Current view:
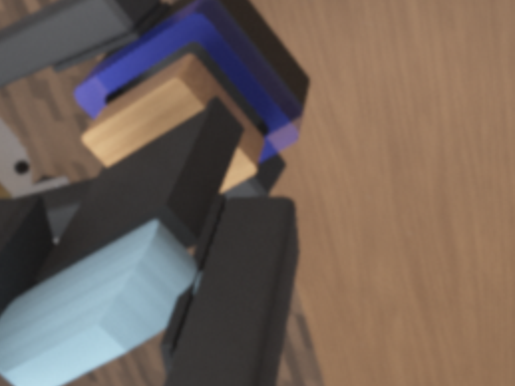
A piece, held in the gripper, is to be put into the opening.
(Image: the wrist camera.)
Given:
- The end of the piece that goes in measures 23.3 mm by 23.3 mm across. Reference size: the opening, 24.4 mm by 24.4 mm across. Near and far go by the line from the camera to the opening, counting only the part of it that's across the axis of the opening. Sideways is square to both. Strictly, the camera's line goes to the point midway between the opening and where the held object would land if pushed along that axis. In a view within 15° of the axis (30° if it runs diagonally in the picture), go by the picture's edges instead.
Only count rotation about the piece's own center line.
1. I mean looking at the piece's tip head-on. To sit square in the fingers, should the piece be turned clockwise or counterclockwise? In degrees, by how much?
Counterclockwise, 31.7 degrees
